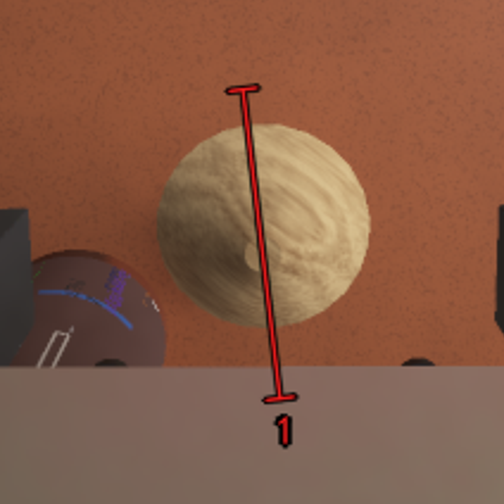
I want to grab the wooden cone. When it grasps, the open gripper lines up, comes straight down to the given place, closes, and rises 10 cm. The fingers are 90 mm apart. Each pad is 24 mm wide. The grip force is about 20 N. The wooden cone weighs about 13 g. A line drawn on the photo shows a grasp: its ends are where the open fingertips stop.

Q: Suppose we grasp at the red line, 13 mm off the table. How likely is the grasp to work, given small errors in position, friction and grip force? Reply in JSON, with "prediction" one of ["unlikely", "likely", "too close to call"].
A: {"prediction": "unlikely"}
